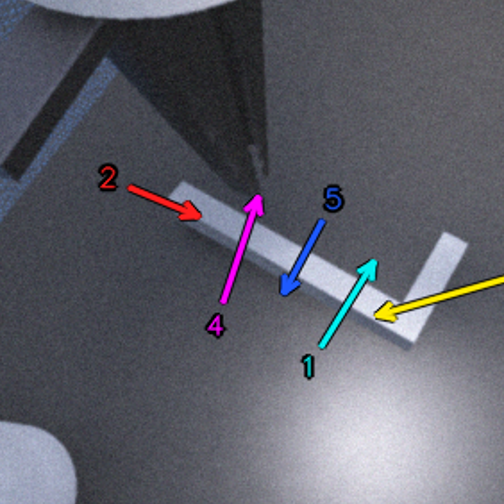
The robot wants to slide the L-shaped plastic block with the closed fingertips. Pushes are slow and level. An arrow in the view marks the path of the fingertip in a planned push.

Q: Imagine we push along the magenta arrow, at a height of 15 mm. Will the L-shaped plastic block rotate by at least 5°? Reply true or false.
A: true
